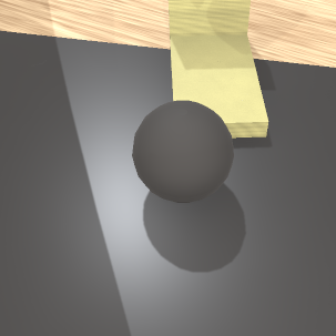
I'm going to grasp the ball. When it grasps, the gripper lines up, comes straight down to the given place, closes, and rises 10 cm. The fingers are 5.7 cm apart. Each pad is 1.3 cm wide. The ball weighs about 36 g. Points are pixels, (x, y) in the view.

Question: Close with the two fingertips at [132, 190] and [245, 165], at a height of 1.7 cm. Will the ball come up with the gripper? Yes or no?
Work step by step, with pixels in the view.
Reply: Way in: clear.
The fingers overlap it by 3.1 cm from their tips.
Width at the pads: 4.7 cm
Once gripped, the pads press on it about 20° from head-on.
Weight: about 36 g
Center of mass: [183, 152], 1.1 cm horizontally from the middle of where it's gripped
The pads can hold that.
Answer: Yes
